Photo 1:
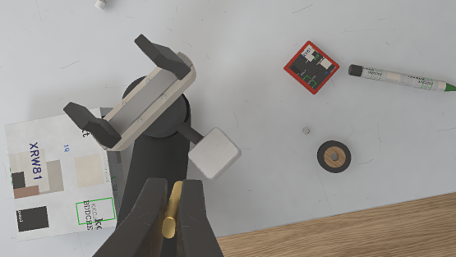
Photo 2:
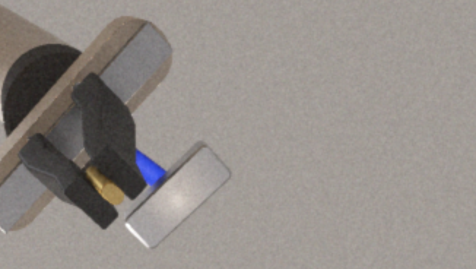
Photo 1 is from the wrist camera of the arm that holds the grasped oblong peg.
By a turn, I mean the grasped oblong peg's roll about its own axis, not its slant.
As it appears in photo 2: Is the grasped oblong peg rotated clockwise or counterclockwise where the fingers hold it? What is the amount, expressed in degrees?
Counterclockwise, 5°
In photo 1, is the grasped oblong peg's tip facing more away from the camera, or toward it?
Away
